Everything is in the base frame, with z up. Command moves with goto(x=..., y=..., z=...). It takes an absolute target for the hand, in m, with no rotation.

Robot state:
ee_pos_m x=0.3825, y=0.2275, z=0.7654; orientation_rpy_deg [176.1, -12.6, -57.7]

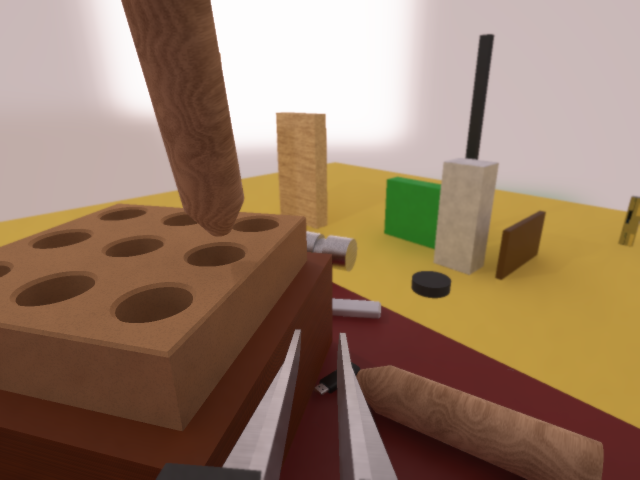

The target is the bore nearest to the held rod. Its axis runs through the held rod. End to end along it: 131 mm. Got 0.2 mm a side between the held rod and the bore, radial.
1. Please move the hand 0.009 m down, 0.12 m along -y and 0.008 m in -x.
goto(x=0.3745, y=0.1075, z=0.7564)
